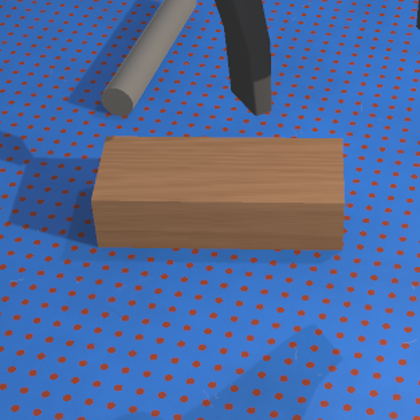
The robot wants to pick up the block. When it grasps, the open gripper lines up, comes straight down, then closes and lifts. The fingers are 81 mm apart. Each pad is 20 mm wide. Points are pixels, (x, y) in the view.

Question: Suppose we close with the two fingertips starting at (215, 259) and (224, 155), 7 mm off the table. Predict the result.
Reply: It's held firmly, and lifts cleanly.
